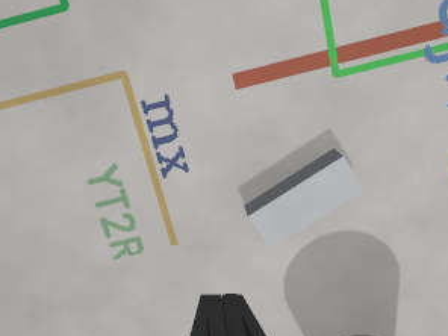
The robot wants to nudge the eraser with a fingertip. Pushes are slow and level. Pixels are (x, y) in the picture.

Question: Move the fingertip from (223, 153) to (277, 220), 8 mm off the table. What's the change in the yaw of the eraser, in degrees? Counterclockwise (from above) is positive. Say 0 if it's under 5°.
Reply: 34
